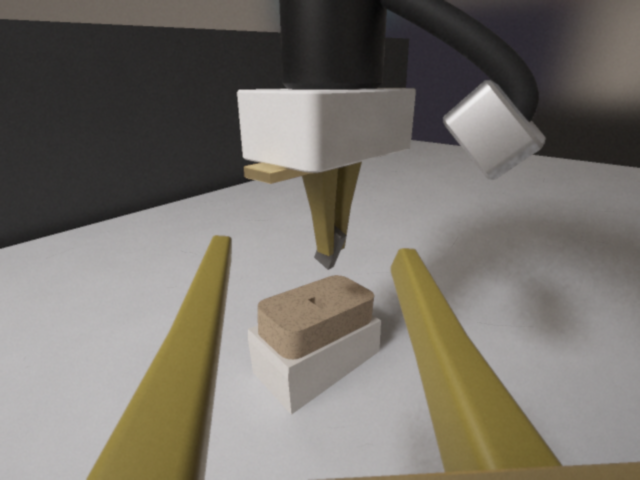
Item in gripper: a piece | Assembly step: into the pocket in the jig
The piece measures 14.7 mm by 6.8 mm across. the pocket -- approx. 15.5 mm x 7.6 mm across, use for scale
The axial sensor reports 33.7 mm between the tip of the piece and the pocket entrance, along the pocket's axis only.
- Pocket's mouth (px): (318, 302)
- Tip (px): (323, 262)
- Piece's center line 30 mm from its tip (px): (336, 230)
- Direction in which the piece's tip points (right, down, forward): [-0.27, 0.75, 0.60]
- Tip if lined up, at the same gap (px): (320, 261)
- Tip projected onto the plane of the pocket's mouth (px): (320, 304)

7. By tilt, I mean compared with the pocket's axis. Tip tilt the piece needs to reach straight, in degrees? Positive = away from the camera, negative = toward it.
-17°

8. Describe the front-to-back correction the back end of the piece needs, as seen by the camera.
Leaning away from the camera

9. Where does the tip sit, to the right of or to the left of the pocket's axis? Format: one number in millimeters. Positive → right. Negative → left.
2

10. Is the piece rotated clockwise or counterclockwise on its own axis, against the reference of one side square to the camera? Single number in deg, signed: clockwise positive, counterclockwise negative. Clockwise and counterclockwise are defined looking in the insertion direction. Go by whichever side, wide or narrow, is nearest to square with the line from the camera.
30

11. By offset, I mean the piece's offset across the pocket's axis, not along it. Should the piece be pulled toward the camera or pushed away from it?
pushed

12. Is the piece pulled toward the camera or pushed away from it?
pulled

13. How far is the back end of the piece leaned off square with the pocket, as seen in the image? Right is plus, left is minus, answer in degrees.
13°

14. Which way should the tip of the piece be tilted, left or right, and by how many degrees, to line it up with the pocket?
Right, 13 degrees

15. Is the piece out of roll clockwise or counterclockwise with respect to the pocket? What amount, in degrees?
Counterclockwise, 8°
